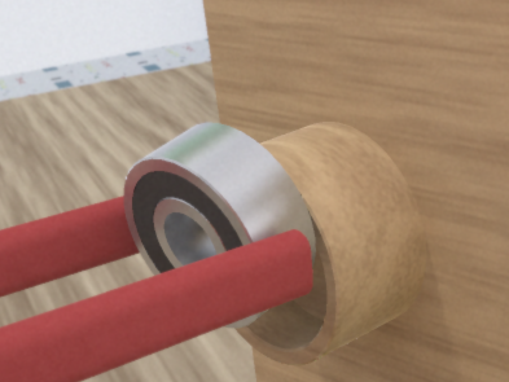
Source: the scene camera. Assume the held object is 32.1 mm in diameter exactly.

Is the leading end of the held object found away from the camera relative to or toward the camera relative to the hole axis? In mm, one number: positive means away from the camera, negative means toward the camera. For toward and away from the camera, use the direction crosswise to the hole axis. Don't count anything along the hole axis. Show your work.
Leading end at [243, 207], hole at [261, 261]
Gap along the axis ≈ 3.6 mm
Pushed straight in, it lands at [259, 201]
Its miss has a component of 21.8 px toward the camera
Scale that way ≈ 3.31 px/mm
Offset = 21.8 / 3.31 = 6.6 mm
So: -6.6
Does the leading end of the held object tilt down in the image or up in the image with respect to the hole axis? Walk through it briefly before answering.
Leading end at [243, 207]
10 mm back along its center line: [201, 237]
If it were straight, that would be at [195, 226]
The difference has a component of 12.0 px down in the image
At about 6.13 px/mm, that's 12.0 / 6.13 = 2.0 mm
Its rear end leans asin(2.0 / 10) = 12° that way, so its leading end points up in the image
So: up
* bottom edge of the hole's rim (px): [297, 348]
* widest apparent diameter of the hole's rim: 188 px
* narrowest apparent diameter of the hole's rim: 106 px
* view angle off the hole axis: 56 degrees
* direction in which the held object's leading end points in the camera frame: [0.62, -0.44, 0.65]
